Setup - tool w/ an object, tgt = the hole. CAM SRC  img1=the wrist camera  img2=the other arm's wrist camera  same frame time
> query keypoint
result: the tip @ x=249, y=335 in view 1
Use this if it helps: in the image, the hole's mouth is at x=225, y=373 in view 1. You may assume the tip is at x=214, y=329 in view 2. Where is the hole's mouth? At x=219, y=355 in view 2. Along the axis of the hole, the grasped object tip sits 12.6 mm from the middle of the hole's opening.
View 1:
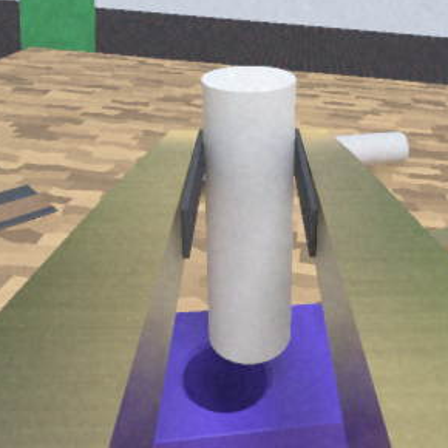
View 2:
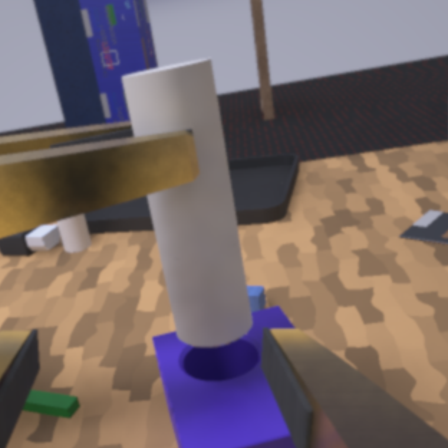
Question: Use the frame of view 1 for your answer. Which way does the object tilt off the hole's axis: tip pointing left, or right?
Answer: Right
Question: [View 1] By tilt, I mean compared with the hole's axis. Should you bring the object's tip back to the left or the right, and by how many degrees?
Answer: The left, 4°
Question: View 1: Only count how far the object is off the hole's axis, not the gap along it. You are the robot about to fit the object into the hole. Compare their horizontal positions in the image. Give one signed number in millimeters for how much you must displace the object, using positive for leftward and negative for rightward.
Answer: +5.7 mm
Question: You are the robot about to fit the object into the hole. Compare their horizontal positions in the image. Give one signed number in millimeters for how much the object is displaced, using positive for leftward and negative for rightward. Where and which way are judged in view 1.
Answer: -5.7 mm
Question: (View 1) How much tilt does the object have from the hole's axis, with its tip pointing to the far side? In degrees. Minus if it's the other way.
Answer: 1
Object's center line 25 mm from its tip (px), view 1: x=249, y=252
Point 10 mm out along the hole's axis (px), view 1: x=227, y=342
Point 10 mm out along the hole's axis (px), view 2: x=215, y=326
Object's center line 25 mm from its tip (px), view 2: x=199, y=246
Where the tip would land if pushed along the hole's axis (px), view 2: x=221, y=366
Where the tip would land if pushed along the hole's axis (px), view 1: x=246, y=374
